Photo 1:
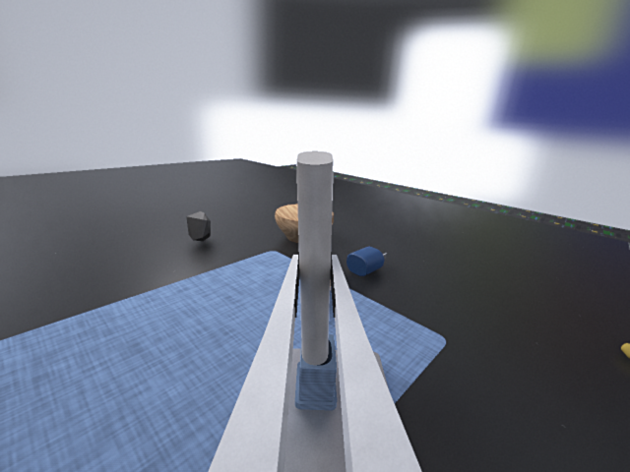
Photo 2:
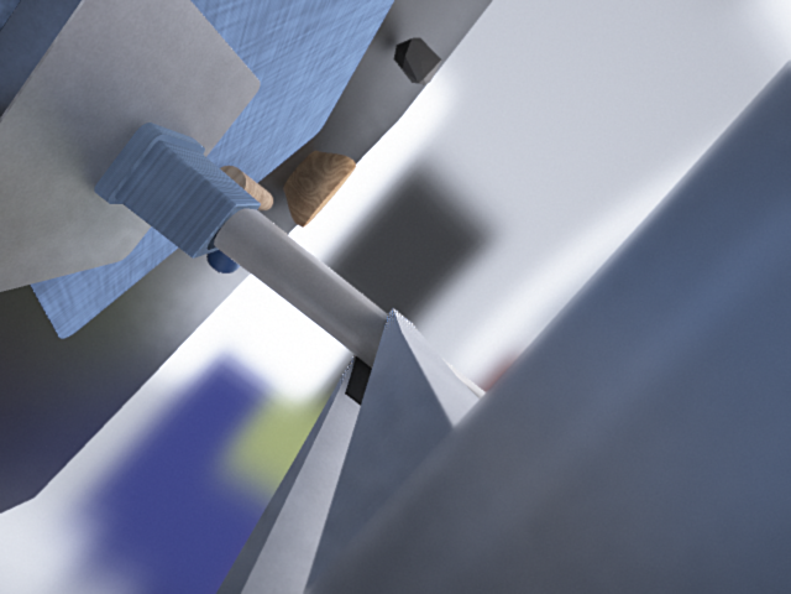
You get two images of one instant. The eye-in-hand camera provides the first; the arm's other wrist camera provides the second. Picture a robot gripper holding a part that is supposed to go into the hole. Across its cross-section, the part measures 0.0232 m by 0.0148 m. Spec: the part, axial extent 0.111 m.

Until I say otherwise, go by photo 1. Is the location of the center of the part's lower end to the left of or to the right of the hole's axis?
Left
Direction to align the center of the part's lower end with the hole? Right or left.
Right
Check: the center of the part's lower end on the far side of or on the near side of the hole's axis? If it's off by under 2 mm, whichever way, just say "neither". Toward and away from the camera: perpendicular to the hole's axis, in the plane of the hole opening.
neither
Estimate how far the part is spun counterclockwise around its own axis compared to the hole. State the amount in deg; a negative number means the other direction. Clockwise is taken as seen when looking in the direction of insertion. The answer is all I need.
0
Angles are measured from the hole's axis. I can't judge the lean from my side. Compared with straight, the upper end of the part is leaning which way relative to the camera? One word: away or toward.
toward
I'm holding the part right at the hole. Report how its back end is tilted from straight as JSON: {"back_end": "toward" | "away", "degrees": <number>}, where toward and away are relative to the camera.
{"back_end": "toward", "degrees": 7}
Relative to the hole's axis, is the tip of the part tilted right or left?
Right
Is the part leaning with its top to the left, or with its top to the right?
Top to the left
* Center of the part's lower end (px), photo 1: (314, 348)
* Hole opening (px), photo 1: (318, 349)
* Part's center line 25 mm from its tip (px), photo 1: (314, 315)
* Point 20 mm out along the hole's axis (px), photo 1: (320, 321)
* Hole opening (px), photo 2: (230, 229)
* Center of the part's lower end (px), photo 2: (237, 227)
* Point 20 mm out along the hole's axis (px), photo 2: (281, 270)
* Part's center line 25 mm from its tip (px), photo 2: (301, 278)
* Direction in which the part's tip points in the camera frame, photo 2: [-0.77, -0.62, -0.11]
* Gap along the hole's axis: 1.5 mm
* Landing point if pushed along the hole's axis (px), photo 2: (233, 224)
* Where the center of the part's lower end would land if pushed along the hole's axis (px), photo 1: (314, 350)
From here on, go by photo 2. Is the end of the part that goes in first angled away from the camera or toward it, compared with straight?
away
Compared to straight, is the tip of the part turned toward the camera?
No
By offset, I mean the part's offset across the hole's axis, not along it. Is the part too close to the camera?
Yes.
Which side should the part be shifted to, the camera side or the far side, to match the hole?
The far side, 1.3 mm.
